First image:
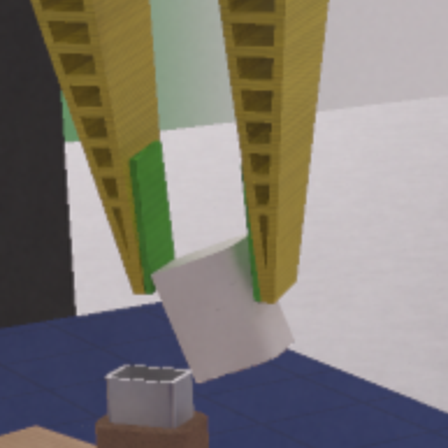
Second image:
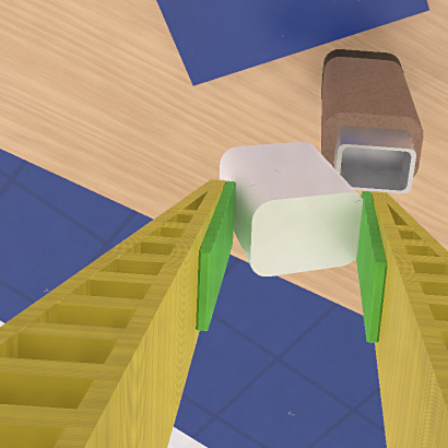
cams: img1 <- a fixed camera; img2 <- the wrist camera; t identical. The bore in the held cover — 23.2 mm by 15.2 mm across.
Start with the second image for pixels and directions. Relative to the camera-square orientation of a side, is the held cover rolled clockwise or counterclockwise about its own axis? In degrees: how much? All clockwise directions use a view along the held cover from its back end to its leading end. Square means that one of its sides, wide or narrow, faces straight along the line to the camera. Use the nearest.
34° clockwise
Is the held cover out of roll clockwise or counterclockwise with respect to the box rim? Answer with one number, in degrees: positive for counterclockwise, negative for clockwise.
0
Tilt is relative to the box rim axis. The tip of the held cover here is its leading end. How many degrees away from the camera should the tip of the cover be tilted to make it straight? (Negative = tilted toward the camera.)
-2°
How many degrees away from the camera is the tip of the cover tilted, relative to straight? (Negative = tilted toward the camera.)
2°
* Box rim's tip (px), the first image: (148, 373)
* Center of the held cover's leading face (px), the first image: (245, 361)
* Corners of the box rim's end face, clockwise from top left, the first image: (103, 377), (125, 364), (194, 370), (173, 383)
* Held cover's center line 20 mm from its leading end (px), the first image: (218, 297)
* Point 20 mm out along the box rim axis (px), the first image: (145, 306)
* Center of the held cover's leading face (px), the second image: (268, 176)
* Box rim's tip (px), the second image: (375, 169)
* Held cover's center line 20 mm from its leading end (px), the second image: (291, 209)
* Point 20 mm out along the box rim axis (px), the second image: (380, 204)
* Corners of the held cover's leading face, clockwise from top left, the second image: (220, 147), (318, 140), (313, 204), (218, 214)
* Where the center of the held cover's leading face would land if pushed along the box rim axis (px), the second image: (270, 168)
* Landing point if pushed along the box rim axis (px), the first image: (246, 379)
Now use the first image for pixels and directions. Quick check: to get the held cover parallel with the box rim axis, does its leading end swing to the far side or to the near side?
Far side
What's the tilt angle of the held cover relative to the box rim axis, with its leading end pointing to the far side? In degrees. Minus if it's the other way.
-6
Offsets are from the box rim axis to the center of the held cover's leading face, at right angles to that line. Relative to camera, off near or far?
Near
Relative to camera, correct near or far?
Far
